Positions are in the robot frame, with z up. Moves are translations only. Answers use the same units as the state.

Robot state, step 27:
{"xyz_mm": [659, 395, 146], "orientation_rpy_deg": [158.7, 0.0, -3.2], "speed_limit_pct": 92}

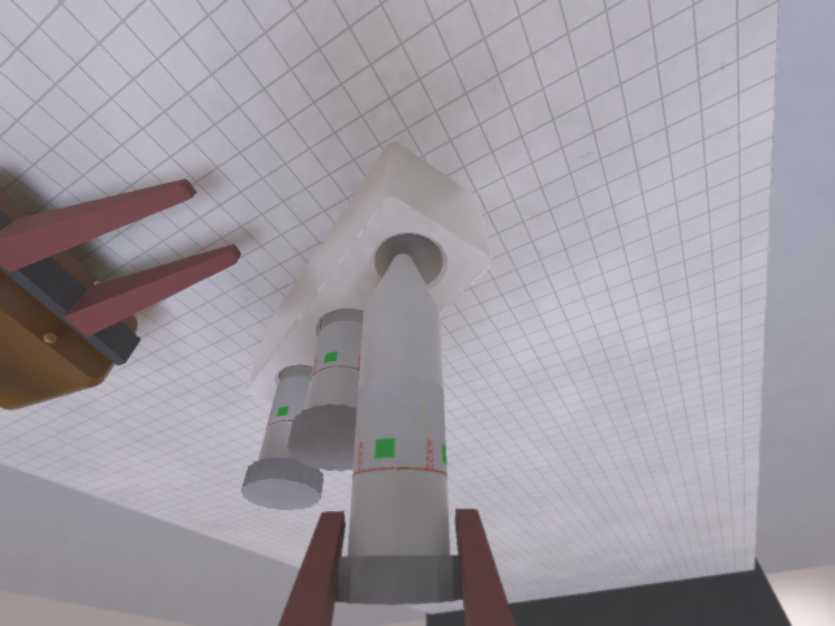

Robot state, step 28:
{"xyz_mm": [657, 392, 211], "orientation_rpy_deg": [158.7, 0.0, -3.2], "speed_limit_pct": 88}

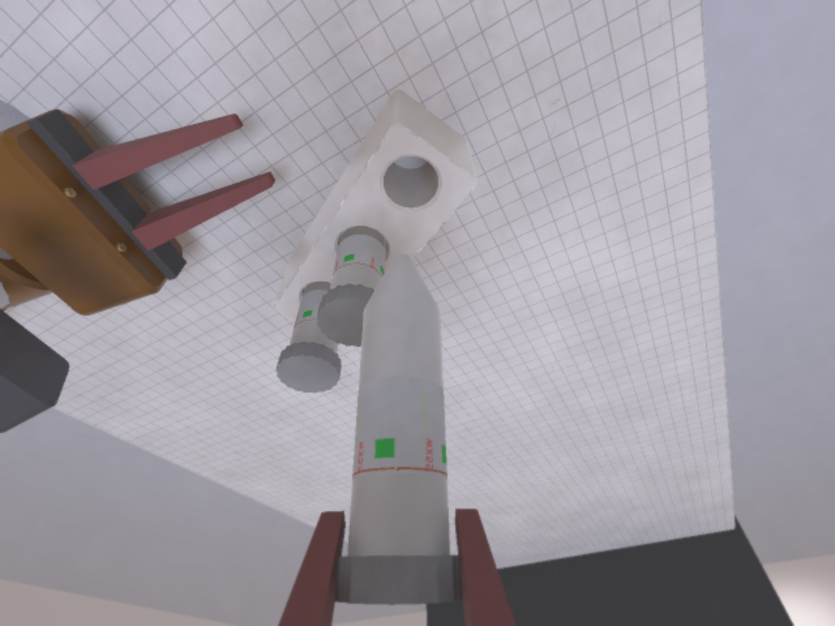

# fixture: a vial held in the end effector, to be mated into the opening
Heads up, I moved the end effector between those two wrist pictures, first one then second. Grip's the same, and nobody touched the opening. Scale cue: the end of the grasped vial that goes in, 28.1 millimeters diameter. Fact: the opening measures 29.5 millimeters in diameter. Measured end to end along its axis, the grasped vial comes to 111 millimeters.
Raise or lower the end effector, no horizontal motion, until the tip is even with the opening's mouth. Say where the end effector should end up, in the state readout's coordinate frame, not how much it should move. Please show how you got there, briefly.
Now at [657, 392, 211]
Move by [0, 0, -71]
x: 657 + 0 = 657
y: 392 + 0 = 392
z: 211 - 71 = 140
Answer: [657, 392, 140]
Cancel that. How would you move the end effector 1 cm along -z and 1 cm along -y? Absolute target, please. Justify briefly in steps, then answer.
Now at [657, 392, 211]
Move by [0, -10, -10]
x: 657 + 0 = 657
y: 392 - 10 = 382
z: 211 - 10 = 201
Answer: [657, 382, 201]
